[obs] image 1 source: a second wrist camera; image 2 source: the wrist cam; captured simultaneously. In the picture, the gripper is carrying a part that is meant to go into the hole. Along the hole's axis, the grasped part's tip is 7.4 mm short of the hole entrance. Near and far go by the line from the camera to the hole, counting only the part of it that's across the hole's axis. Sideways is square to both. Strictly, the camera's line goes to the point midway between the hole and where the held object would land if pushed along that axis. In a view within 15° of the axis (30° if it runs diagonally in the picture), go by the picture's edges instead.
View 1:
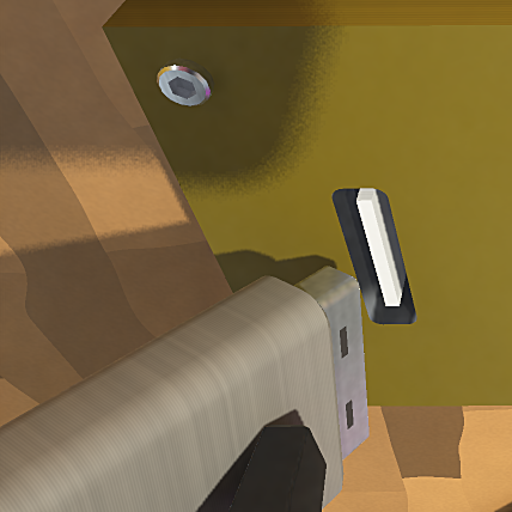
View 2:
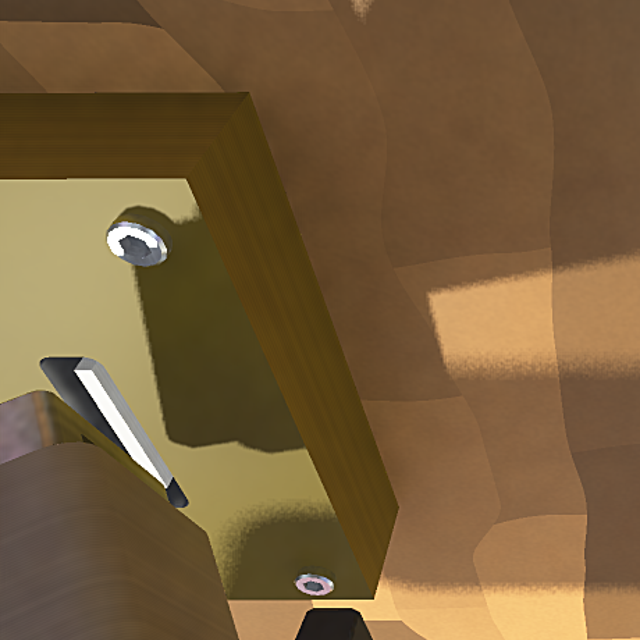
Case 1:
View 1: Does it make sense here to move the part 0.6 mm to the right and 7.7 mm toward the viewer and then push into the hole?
Not yet. Swing the part's rear end 33.6 degrees to the right and 6.9 degrees away from the viewer, pivoting on its tip. Then make that move, and push it straight in.
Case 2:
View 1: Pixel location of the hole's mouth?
[377, 262]
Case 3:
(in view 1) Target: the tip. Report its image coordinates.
[348, 354]
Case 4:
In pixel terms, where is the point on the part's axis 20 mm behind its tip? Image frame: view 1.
[186, 478]
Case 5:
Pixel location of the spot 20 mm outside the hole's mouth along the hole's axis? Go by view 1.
[335, 428]
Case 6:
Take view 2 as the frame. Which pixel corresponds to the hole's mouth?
[120, 439]
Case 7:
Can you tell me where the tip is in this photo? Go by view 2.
[81, 454]
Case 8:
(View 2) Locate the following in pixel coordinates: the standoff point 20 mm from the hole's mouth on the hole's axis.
[5, 631]
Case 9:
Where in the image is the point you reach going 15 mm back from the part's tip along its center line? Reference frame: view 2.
[119, 610]
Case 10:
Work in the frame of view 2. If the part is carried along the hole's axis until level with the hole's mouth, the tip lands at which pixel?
[121, 391]
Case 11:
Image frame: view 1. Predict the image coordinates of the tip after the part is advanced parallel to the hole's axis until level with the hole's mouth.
[362, 301]
